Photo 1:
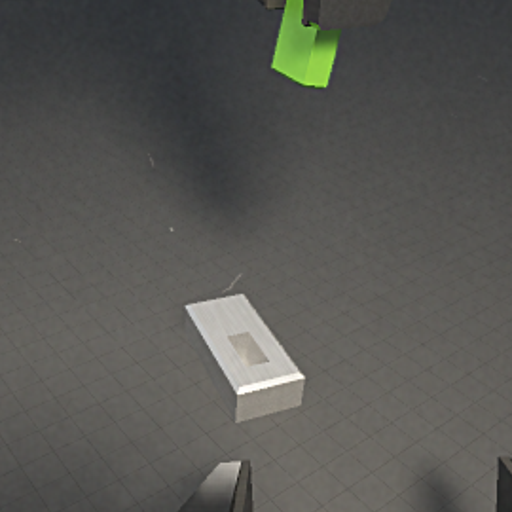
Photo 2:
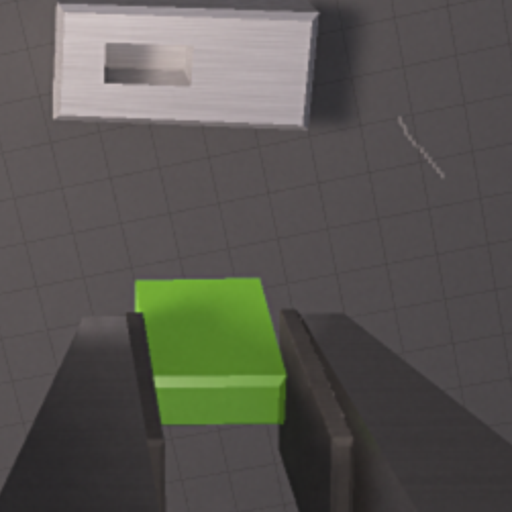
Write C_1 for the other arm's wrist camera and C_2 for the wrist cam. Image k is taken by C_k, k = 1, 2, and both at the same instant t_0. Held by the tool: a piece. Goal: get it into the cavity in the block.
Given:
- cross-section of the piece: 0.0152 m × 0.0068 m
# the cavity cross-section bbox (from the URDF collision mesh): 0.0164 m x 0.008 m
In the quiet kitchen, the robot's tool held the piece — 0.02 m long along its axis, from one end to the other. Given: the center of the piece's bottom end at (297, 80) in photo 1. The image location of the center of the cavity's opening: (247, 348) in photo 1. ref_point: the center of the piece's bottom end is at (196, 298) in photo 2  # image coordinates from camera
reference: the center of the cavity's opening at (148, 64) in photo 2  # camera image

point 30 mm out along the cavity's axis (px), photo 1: (253, 270)
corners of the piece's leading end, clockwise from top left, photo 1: (275, 71), (292, 73), (320, 89), (303, 87)
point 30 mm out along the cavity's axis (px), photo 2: (161, 110)
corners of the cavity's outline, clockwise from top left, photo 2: (105, 42), (193, 45), (190, 86), (103, 83)
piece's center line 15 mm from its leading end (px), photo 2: (211, 374)
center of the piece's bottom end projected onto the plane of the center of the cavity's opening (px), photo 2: (147, 107)
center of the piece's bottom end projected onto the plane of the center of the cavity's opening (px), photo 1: (270, 343)

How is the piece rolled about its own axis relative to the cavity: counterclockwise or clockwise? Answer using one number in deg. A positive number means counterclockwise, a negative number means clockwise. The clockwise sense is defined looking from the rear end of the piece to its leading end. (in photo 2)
4.3

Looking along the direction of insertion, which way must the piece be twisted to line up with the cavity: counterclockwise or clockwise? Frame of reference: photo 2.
clockwise

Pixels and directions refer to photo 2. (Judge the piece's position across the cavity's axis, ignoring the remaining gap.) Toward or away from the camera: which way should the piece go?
Toward the camera

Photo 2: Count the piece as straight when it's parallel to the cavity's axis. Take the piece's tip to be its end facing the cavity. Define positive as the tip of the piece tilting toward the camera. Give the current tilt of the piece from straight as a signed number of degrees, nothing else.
10.0

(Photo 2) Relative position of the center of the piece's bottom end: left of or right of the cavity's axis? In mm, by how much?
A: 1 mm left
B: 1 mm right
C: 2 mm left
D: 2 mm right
C

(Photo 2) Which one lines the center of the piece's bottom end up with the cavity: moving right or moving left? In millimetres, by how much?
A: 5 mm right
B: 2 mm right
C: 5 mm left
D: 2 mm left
B

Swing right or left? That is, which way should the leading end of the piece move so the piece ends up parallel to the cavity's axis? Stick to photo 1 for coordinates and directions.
right

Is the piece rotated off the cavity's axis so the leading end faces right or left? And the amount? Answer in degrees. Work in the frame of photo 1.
8.6 deg left

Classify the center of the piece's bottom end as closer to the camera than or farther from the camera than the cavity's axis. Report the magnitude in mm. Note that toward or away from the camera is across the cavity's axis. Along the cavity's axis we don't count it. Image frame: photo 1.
4 mm farther
